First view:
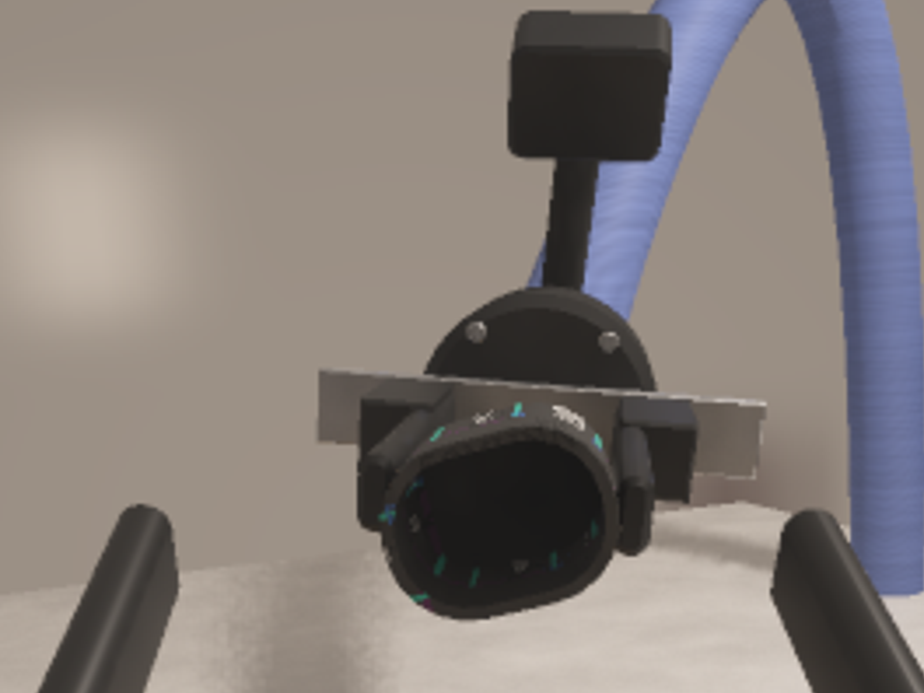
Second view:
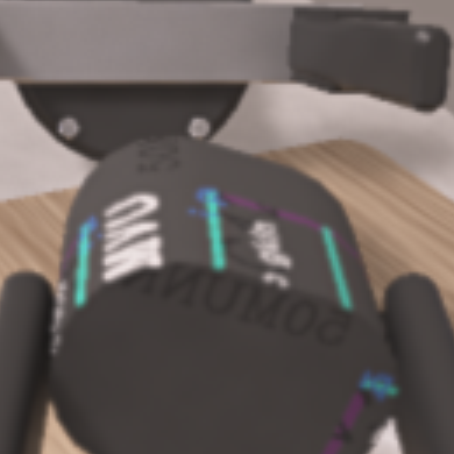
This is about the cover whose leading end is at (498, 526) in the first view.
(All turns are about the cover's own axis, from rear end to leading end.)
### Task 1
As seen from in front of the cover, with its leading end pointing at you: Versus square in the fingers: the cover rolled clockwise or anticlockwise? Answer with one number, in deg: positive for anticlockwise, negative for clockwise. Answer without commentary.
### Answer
19
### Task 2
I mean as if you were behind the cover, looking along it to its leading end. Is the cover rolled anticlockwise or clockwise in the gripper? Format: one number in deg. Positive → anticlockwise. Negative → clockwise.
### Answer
-19
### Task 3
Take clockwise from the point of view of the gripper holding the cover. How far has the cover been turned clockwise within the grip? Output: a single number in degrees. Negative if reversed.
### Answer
19
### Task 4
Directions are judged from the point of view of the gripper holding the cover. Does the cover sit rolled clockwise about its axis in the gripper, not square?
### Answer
Yes
